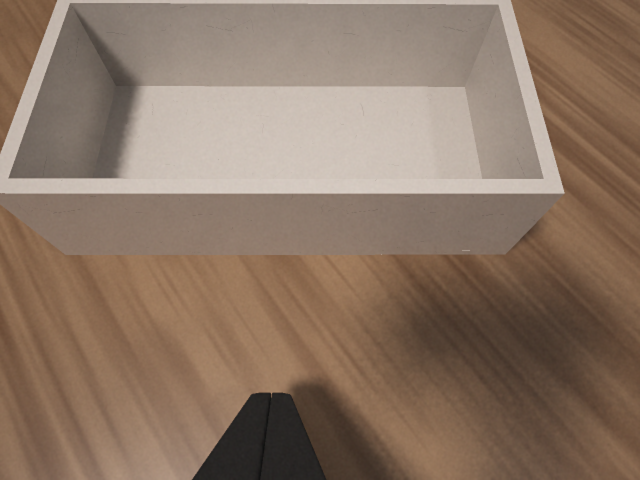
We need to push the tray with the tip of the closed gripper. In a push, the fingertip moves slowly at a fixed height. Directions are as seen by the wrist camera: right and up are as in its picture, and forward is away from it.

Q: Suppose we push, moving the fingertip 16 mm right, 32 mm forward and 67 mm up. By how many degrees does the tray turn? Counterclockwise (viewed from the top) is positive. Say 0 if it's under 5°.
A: 18
